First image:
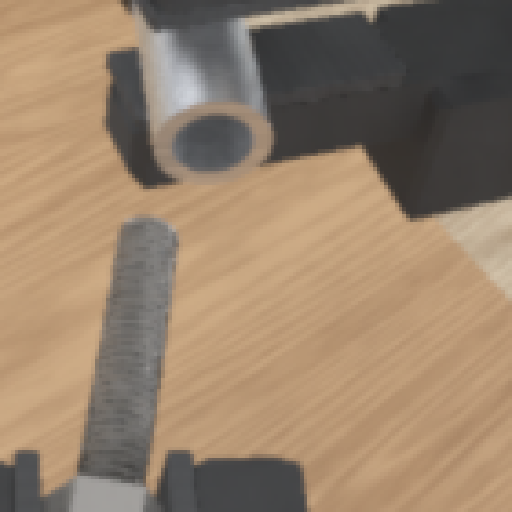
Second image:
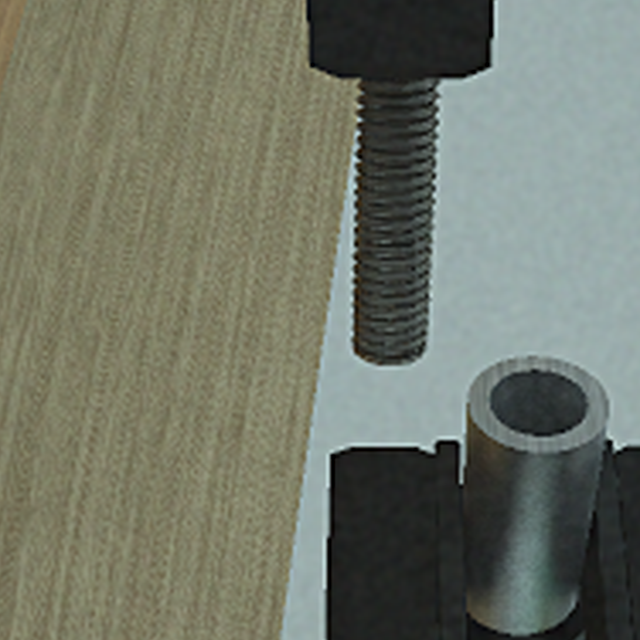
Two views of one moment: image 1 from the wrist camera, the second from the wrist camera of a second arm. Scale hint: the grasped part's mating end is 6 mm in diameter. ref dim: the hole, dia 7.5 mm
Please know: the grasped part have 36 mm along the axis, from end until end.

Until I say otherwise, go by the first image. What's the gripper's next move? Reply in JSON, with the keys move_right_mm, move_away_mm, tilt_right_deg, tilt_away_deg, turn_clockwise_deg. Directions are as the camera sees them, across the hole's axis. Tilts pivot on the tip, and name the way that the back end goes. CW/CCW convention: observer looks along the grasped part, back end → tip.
{"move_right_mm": 7.1, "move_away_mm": -10.0, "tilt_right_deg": 11, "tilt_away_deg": 4, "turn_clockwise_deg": 0}
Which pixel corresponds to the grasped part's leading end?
[148, 235]
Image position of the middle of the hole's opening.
[213, 144]
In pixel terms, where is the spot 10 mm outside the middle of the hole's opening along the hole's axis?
[227, 228]
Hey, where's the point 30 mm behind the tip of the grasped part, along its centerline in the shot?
[106, 505]
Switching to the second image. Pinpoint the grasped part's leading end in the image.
[389, 349]
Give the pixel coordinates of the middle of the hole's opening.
[538, 402]
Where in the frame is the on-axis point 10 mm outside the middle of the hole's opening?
[549, 296]
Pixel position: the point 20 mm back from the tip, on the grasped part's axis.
[398, 100]
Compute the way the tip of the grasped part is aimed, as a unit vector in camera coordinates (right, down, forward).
[-0.03, 0.90, 0.43]
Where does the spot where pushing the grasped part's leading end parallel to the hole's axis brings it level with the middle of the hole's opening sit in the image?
[389, 361]
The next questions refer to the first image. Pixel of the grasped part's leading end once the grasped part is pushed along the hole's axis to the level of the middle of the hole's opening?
[147, 226]
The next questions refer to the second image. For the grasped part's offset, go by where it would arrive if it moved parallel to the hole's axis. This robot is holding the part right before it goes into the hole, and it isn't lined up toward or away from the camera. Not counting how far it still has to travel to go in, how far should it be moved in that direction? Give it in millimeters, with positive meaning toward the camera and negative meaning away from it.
+4.0 mm
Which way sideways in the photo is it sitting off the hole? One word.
left
